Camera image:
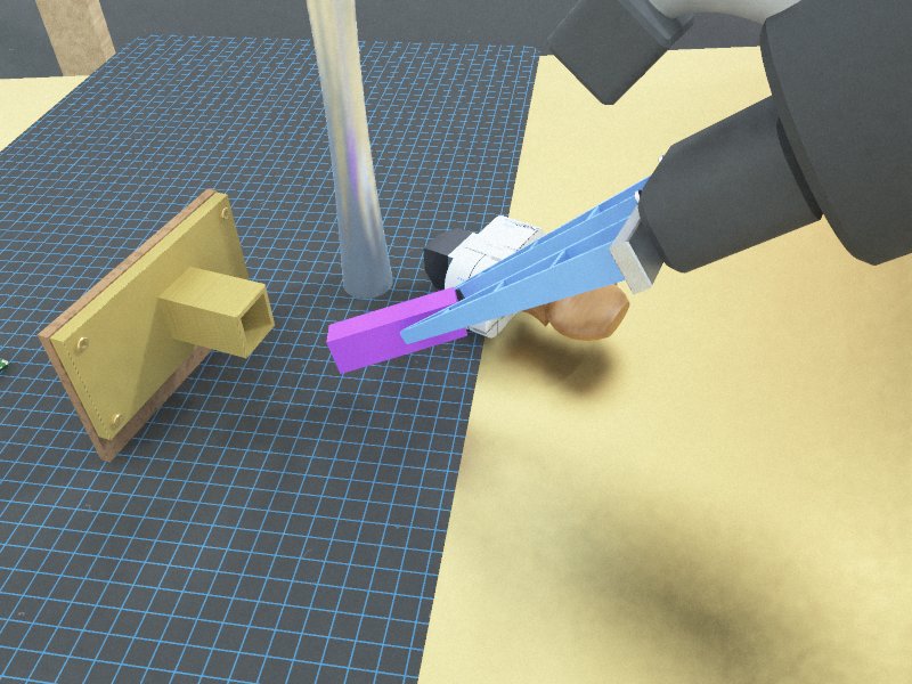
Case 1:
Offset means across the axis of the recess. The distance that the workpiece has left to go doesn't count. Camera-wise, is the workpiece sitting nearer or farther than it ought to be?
farther

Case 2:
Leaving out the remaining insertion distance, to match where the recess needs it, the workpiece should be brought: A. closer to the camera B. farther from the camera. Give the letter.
A

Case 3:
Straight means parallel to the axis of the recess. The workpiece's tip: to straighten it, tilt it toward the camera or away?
Away, by 10°.

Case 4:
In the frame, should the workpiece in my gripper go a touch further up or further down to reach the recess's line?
up

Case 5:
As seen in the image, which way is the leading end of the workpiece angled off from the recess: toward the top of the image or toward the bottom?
bottom

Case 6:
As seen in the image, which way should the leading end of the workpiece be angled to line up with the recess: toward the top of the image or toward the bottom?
top
